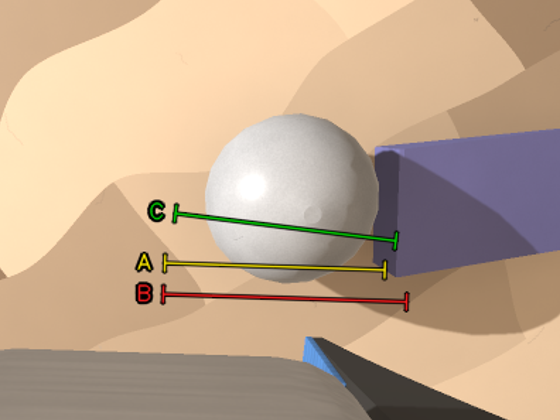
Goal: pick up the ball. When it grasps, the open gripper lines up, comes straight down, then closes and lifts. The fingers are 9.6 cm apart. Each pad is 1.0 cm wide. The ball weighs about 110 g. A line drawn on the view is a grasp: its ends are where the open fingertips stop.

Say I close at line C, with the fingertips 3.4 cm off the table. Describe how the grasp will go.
It's held firmly, and lifts cleanly.
